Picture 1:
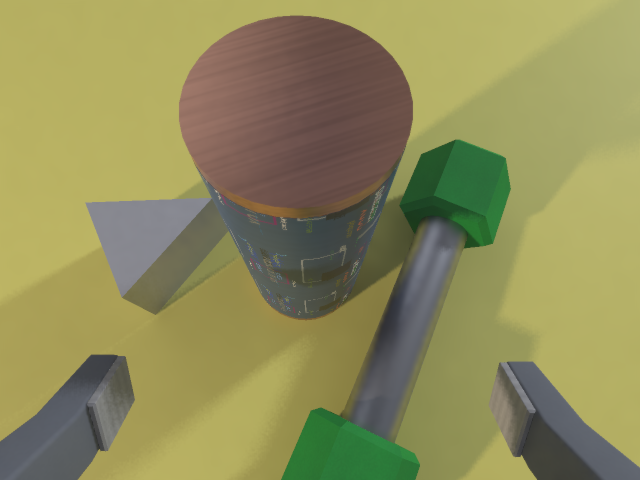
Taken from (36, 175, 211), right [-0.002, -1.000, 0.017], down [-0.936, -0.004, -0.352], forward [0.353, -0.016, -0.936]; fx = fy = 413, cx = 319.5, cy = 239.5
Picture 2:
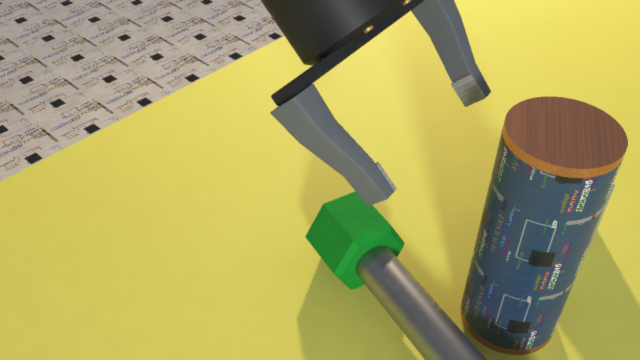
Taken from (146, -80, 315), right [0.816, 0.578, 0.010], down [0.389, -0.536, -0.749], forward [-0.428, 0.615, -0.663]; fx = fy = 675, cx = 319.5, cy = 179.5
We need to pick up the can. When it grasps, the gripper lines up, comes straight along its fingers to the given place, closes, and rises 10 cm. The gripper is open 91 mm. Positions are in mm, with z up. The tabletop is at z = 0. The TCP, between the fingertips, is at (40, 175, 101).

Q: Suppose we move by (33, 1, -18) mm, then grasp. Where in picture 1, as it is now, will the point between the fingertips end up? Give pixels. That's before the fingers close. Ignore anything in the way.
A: (311, 274)

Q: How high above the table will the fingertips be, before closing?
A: 83 mm

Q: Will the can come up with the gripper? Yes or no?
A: No
